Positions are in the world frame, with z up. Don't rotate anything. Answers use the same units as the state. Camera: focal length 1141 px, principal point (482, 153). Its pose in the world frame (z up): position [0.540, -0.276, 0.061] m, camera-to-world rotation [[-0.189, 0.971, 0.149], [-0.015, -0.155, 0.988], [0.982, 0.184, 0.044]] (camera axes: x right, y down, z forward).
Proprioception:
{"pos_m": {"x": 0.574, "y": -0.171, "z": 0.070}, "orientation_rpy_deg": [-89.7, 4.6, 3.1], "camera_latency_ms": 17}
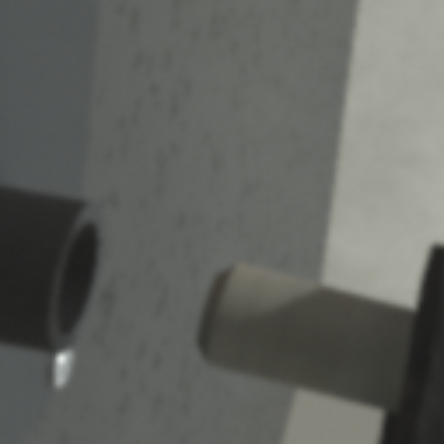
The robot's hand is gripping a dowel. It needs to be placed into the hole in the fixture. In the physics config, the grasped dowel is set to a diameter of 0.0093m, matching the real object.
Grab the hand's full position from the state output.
{"x": 0.574, "y": -0.171, "z": 0.070}
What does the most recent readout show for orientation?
[-89.7, 4.6, 3.1]
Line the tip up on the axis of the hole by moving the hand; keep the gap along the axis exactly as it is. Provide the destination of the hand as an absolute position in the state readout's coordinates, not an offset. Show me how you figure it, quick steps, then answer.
Now at {"x": 0.574, "y": -0.171, "z": 0.070}
Move by {"x": 0.000, "y": 0.001, "z": 0.000}
x: 0.574 + 0.000 = 0.574
y: -0.171 + 0.001 = -0.170
z: 0.070 + 0.000 = 0.070
Final answer: {"x": 0.574, "y": -0.170, "z": 0.070}
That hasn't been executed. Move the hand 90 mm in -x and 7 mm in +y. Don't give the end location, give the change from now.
{"x": -0.090, "y": 0.007, "z": 0.000}
